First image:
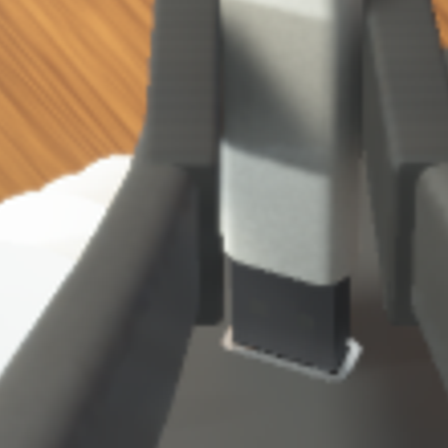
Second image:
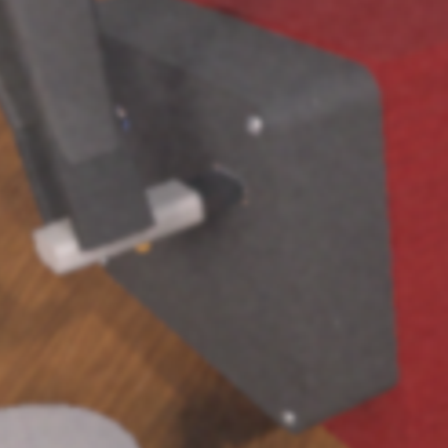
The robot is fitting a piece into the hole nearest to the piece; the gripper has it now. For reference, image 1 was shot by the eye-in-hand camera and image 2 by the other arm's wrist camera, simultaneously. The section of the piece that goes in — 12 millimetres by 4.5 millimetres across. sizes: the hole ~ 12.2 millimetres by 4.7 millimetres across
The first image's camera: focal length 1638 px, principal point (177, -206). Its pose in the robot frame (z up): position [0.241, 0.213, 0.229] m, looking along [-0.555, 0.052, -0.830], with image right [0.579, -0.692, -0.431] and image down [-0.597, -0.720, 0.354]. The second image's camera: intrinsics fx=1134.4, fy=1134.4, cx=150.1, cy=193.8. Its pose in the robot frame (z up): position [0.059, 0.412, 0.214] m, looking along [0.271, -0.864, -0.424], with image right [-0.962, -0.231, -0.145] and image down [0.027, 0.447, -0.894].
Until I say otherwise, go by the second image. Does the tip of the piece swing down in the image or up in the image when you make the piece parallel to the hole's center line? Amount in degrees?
0 deg
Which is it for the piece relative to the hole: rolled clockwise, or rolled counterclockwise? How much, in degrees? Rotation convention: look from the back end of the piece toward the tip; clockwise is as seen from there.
0 deg
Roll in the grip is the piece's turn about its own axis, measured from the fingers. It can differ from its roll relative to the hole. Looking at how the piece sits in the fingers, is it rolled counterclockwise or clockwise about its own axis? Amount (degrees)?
Clockwise, 24 deg
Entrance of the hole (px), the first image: (291, 345)
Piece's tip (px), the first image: (290, 344)
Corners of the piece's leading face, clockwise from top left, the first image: (247, 316), (349, 346), (335, 373), (230, 341)
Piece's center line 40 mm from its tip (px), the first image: (290, 20)
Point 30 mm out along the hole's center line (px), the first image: (291, 108)
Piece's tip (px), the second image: (231, 184)
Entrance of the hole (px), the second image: (231, 184)
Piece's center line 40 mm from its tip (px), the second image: (81, 239)
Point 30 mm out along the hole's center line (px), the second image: (121, 225)
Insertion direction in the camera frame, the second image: [0.87, -0.32, 0.37]
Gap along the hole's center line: 0.2 mm
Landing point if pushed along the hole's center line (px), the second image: (231, 184)
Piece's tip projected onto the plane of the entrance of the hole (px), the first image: (290, 345)
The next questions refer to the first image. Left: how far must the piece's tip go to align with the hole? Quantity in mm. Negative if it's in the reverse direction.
-0.1
